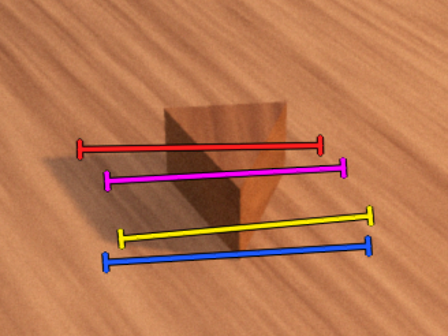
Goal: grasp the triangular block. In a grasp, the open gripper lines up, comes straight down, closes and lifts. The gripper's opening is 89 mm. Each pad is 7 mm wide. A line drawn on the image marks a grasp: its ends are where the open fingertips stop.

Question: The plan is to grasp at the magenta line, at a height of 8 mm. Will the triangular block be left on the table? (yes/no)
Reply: no
